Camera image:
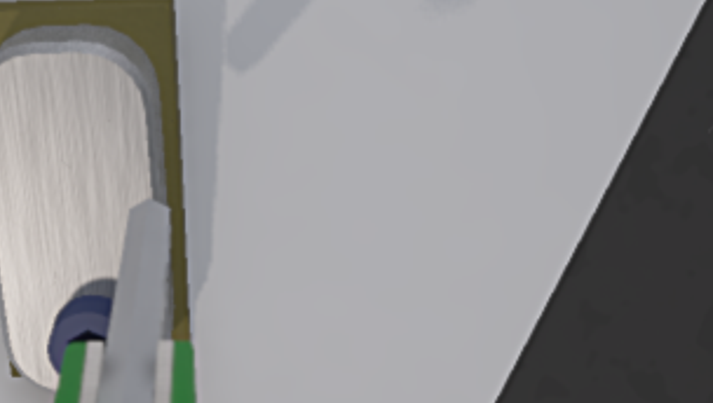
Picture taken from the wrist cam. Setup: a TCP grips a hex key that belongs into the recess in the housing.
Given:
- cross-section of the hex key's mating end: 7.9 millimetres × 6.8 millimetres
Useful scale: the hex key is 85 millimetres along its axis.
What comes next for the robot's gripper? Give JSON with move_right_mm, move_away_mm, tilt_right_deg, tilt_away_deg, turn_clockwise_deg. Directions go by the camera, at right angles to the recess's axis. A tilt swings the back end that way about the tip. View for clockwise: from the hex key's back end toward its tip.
{"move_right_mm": -5.3, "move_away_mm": 28.6, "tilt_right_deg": -1, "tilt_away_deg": -1, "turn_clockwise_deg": -1}
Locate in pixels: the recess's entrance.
[90, 351]
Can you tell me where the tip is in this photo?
[150, 218]
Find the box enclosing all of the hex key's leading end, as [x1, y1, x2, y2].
[132, 200, 168, 235]
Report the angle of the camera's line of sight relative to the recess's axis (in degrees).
28
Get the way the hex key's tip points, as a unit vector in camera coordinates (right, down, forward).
[-0.04, -0.49, 0.87]
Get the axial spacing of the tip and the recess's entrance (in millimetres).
1.9
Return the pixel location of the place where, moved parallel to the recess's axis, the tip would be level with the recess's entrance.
[151, 214]
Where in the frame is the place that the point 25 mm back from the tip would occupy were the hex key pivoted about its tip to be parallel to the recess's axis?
[139, 275]
